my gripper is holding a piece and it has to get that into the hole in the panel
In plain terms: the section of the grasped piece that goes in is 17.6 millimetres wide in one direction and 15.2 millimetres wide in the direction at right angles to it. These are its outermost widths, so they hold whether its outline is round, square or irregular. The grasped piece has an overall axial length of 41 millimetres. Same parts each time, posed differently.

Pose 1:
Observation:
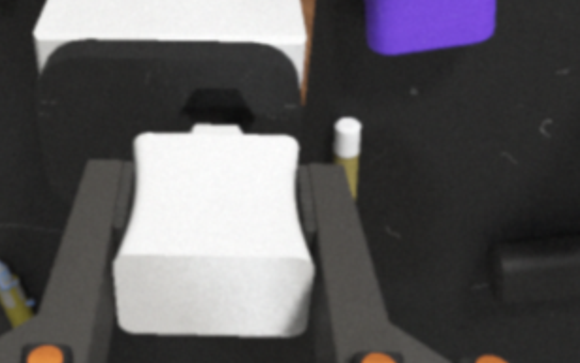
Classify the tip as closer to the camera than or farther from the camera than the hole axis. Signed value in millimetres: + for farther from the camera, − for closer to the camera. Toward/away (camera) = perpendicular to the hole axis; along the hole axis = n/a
0.0
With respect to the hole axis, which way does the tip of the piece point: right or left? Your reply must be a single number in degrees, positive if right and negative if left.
0
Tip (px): (215, 153)
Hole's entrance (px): (216, 117)

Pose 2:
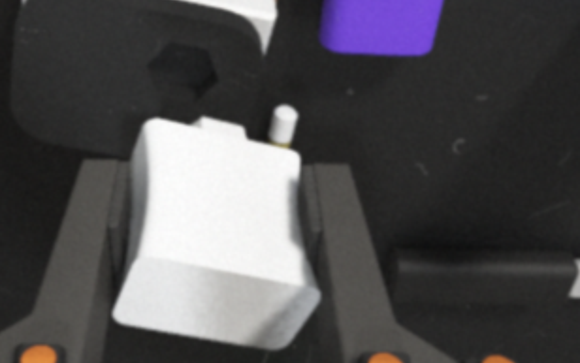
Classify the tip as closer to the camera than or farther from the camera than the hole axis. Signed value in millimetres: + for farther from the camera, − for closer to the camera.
-0.8
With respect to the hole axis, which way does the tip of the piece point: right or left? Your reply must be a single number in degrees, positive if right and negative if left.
-3
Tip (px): (210, 147)
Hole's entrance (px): (182, 73)

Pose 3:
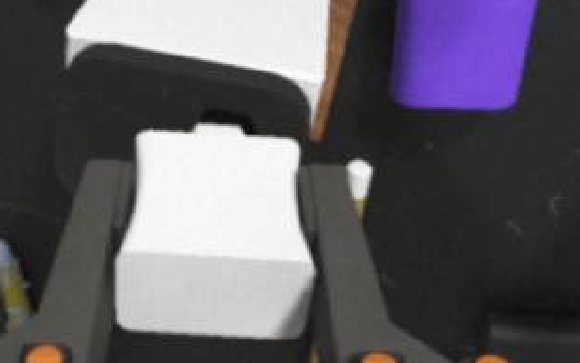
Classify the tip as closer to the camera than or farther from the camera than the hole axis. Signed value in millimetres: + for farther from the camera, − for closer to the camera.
-6.5
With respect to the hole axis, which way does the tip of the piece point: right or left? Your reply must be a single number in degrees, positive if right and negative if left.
-8
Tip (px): (215, 153)
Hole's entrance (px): (224, 139)
